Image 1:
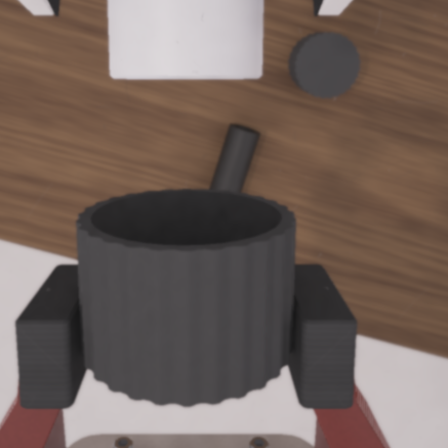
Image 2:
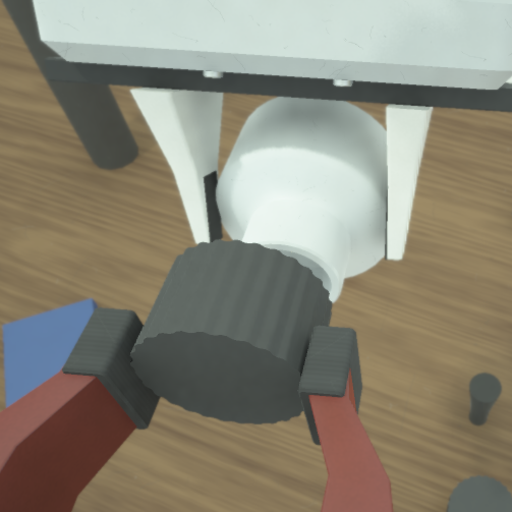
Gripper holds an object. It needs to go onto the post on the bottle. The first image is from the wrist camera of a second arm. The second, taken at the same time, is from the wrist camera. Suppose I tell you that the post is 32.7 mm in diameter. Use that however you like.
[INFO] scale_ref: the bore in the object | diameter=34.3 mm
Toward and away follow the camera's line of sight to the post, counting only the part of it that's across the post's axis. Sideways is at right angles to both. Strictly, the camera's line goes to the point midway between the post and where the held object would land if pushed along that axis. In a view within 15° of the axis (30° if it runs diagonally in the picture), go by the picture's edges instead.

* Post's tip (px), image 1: (186, 77)
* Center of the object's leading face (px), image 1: (186, 213)
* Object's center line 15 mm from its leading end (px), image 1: (187, 290)
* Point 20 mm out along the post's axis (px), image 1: (186, 168)
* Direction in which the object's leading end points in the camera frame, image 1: [0.00, -0.99, -0.17]
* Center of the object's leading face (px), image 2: (253, 295)
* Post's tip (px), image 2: (287, 280)
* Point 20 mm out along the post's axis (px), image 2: (271, 334)
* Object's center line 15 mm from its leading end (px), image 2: (236, 346)
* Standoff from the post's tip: 24.1 mm
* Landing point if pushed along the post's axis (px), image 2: (276, 227)
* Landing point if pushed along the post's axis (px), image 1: (186, 79)
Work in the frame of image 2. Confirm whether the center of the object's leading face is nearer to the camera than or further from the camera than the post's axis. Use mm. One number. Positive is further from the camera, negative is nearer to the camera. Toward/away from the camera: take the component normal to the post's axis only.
-21.1
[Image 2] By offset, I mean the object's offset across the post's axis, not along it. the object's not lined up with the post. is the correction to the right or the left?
to the right
